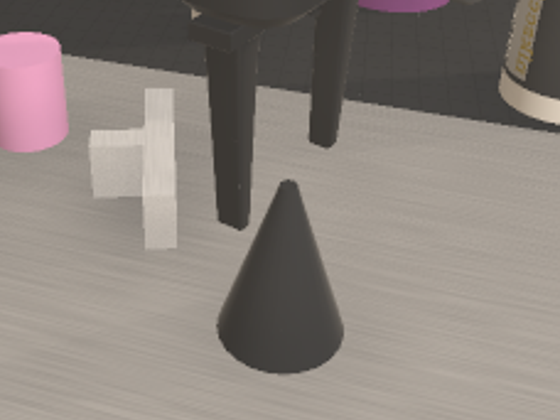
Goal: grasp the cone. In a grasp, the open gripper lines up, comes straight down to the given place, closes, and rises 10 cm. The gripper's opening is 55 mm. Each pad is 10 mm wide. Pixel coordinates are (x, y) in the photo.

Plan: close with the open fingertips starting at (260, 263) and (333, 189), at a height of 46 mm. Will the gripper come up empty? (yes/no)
no
